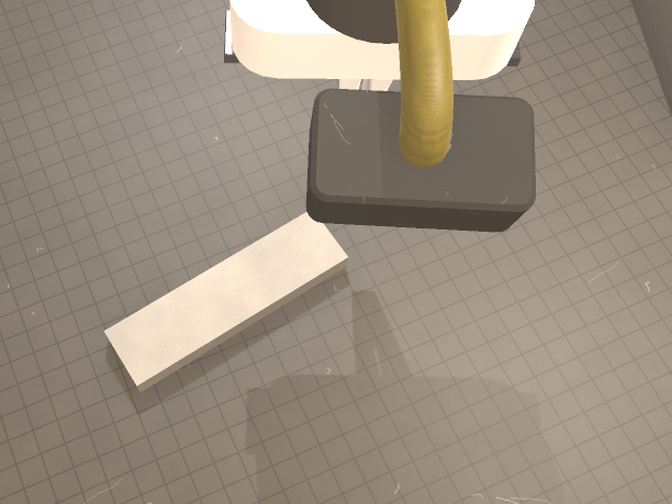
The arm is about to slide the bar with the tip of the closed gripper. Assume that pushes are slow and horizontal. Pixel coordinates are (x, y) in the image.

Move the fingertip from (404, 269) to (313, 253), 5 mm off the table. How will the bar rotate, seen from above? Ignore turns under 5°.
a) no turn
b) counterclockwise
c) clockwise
b
